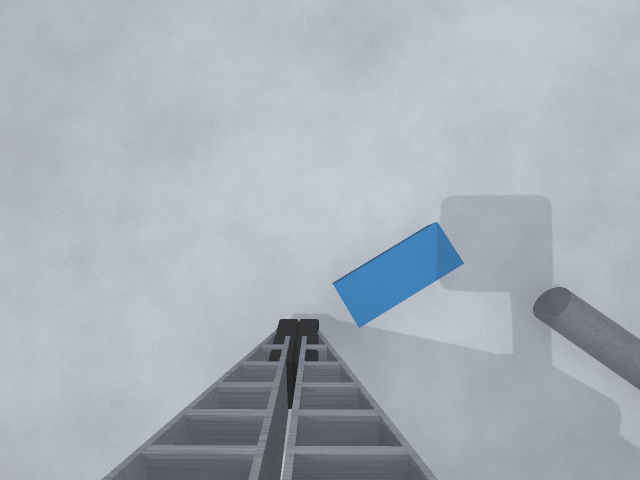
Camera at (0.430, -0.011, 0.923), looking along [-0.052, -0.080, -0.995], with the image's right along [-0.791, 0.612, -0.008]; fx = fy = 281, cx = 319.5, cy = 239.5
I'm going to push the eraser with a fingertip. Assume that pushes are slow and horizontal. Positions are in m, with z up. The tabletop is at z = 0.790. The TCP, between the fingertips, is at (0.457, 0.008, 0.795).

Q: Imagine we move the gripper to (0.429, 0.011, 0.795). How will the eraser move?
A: It slides along with almost no turn.
